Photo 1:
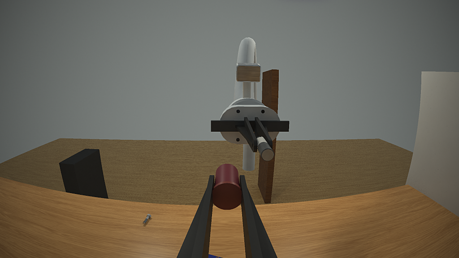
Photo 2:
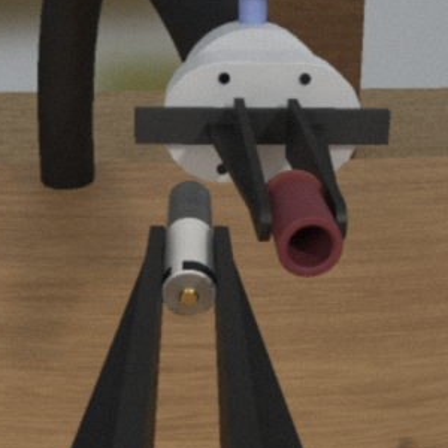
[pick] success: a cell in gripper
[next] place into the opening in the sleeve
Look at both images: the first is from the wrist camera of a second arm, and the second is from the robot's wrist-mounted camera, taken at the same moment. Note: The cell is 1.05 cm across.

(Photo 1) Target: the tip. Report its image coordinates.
(267, 155)
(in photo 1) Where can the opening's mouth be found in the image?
(227, 173)
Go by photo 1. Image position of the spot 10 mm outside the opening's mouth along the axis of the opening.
(227, 168)
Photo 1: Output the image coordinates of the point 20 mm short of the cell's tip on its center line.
(263, 148)
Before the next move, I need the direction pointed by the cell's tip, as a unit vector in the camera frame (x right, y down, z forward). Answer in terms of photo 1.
[-0.01, 0.19, -0.98]
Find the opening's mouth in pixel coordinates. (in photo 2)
(310, 248)
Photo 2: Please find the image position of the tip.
(189, 199)
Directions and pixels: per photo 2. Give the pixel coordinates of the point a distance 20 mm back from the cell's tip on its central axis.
(189, 236)
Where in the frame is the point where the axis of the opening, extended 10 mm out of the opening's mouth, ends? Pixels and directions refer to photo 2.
(317, 265)
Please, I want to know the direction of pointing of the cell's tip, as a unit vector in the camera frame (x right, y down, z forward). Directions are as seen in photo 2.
[0.01, -0.27, 0.96]
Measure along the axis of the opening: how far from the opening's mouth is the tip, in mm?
2.1 mm
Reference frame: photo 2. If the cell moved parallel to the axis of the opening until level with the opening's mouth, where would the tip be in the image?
(189, 196)
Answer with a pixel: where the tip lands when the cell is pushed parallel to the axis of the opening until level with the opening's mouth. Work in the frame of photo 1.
(268, 156)
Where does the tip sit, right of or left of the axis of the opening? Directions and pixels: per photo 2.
Left
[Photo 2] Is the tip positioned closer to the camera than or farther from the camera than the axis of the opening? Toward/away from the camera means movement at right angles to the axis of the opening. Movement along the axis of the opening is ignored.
Closer
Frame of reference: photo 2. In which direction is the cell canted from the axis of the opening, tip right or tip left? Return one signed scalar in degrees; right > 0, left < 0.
+1
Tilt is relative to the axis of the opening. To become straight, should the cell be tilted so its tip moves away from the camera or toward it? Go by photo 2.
It should be tilted so its tip moves away from the camera.
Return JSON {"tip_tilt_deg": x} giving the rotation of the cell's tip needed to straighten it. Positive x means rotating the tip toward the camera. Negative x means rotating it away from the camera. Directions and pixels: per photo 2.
{"tip_tilt_deg": -3}
